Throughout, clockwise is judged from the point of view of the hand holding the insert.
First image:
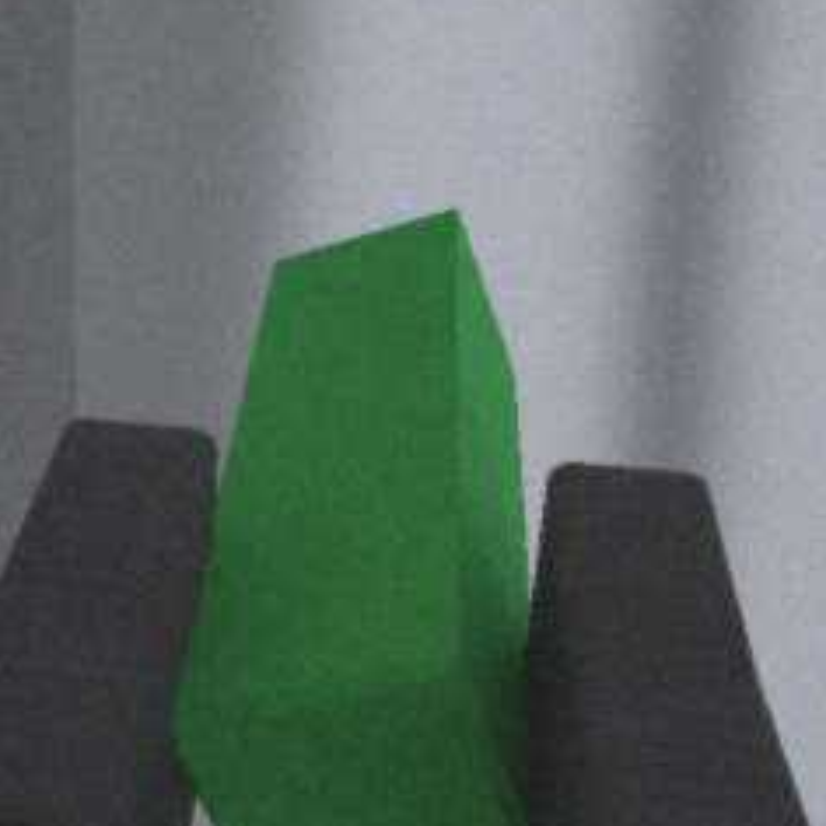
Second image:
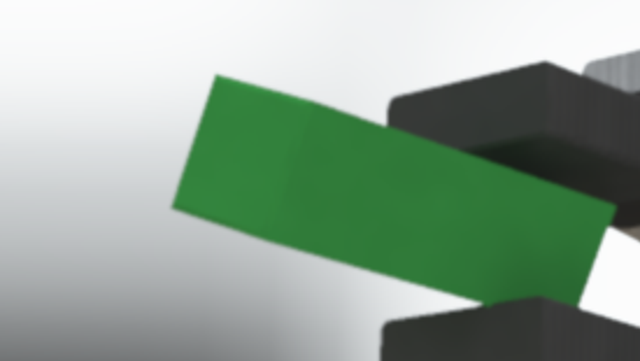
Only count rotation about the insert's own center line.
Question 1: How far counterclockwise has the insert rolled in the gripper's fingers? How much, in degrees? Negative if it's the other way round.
+22.7
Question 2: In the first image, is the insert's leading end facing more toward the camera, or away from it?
away
